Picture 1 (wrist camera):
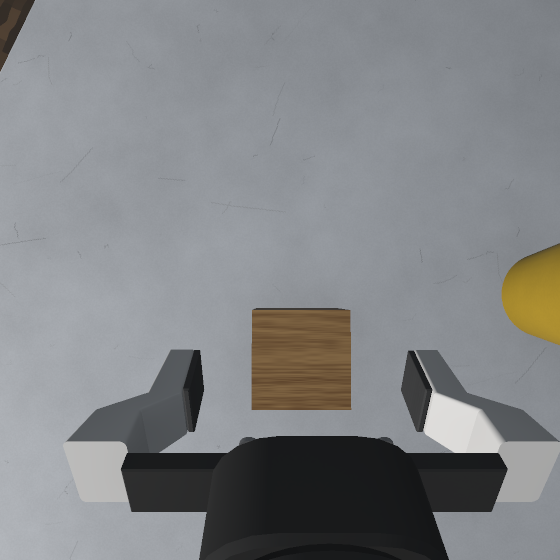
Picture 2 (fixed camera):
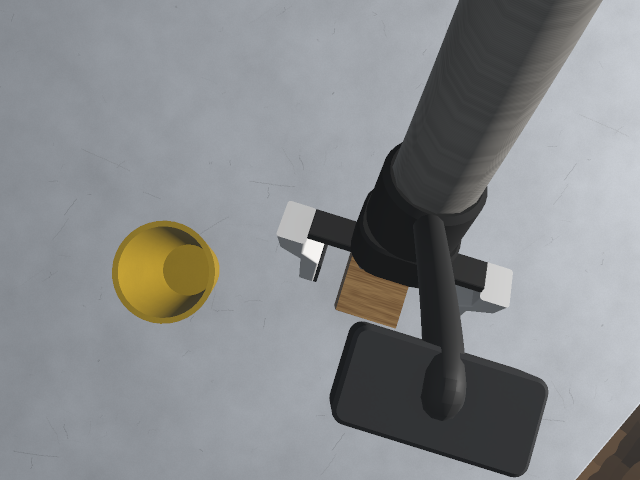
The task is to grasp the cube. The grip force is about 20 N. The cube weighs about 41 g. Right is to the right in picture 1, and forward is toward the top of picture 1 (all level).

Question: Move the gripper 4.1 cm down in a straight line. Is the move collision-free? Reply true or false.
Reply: true
